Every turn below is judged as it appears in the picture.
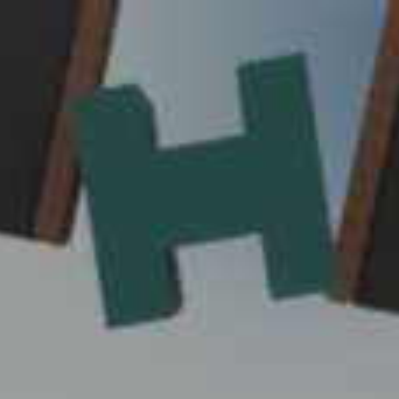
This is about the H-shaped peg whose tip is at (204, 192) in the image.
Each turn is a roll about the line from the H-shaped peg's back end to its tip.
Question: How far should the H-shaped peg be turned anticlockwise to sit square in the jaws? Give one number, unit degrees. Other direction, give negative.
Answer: -21
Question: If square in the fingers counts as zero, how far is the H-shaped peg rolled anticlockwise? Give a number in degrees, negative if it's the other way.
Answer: 21
